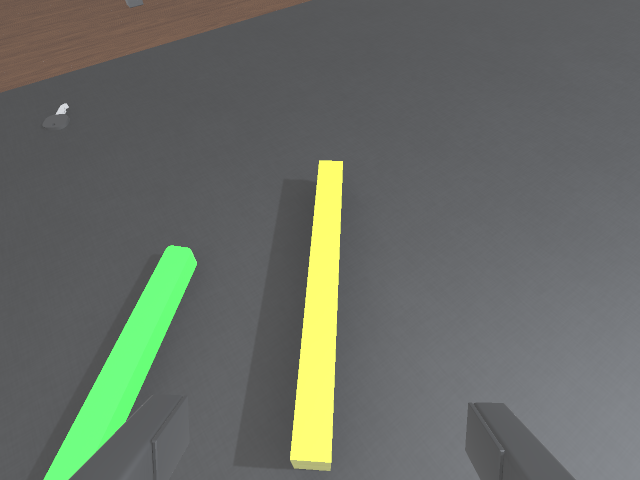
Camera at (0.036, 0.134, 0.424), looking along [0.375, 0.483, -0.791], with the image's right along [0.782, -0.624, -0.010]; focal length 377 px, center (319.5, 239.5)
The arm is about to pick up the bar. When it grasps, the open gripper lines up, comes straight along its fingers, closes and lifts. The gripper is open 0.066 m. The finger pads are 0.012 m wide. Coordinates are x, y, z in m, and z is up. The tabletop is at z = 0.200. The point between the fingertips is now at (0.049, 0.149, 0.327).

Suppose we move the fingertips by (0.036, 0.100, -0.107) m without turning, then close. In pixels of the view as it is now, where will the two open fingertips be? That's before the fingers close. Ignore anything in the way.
(217, 287) and (322, 288)

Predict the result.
A finger hits the bar on the way in.

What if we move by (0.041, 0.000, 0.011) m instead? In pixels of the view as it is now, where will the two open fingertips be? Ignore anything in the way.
(321, 302) and (581, 307)

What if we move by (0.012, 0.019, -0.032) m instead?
(221, 370) and (414, 374)

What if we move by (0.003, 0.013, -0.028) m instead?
(204, 397) and (411, 402)
